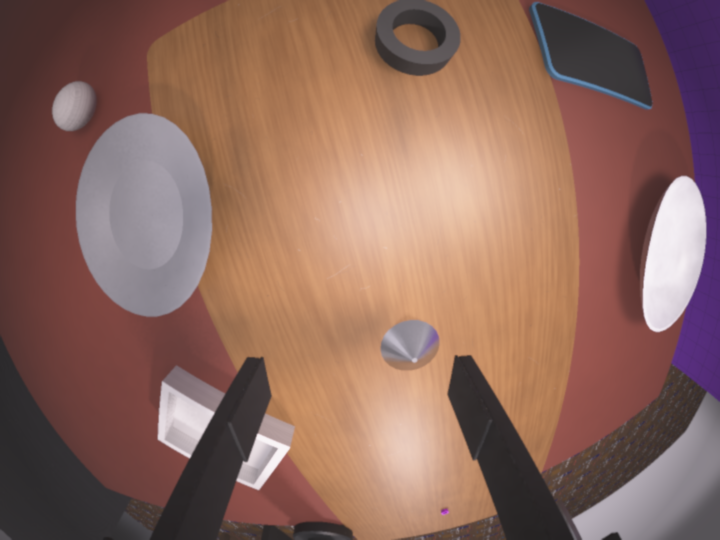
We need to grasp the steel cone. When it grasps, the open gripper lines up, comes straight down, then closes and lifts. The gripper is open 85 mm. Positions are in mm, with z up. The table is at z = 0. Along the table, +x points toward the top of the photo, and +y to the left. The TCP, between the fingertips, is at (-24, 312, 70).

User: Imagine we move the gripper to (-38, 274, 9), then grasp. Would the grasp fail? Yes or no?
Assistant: Yes

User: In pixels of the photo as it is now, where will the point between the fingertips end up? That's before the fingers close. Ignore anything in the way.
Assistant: (415, 337)

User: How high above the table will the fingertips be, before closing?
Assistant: 9 mm

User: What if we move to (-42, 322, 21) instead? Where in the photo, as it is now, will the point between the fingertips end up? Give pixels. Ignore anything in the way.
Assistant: (343, 353)

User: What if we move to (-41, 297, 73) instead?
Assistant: (390, 408)

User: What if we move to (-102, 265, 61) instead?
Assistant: (431, 456)

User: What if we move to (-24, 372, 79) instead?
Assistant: (227, 383)

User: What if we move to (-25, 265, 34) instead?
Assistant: (438, 338)

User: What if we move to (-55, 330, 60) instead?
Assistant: (324, 411)

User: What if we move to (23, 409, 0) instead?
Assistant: (215, 246)

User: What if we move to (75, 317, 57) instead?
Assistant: (345, 146)
